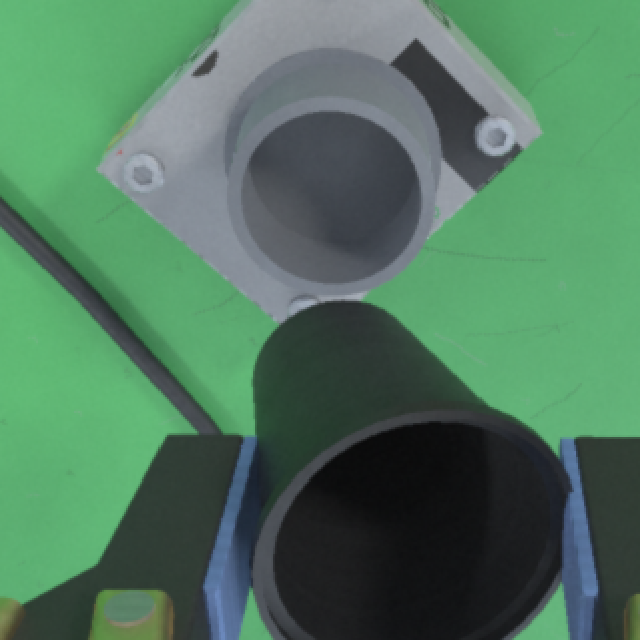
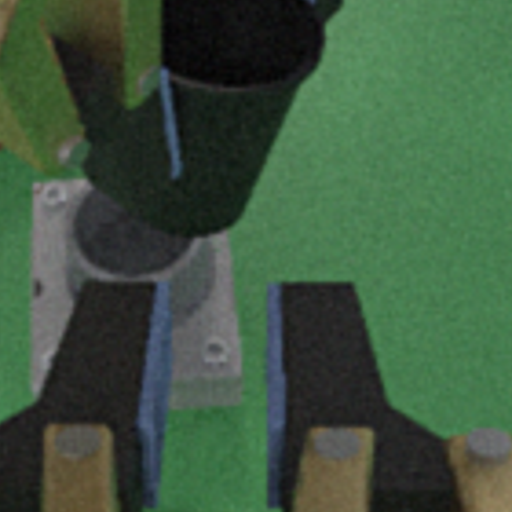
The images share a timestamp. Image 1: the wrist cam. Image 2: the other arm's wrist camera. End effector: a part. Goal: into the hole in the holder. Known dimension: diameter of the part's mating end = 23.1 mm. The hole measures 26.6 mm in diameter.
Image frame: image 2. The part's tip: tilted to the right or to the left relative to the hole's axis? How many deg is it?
10° left
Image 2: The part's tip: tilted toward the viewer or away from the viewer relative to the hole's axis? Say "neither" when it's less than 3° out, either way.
toward
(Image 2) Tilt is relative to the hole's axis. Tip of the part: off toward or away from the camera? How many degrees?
Toward, 9°
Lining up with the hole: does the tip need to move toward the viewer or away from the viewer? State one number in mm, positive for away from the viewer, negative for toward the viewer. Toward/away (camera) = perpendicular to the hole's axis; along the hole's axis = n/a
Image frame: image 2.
10.8
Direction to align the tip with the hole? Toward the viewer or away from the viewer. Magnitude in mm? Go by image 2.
10.8 mm away
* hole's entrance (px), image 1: [331, 201]
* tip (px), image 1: [336, 377]
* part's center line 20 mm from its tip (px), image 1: [372, 453]
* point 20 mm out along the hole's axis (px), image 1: [329, 255]
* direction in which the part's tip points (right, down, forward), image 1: [-0.28, -0.51, 0.81]
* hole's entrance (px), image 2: [134, 223]
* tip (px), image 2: [187, 192]
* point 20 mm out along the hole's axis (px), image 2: [127, 169]
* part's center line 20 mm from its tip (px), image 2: [201, 114]
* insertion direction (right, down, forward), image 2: [-0.01, 0.50, 0.87]
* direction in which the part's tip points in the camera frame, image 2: [-0.15, 0.64, 0.76]
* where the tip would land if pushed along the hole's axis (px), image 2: [191, 261]
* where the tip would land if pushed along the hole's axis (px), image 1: [338, 296]
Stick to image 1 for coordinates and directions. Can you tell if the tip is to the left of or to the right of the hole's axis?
right
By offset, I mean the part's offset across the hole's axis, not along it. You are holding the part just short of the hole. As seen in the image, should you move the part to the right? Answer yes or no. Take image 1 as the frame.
No
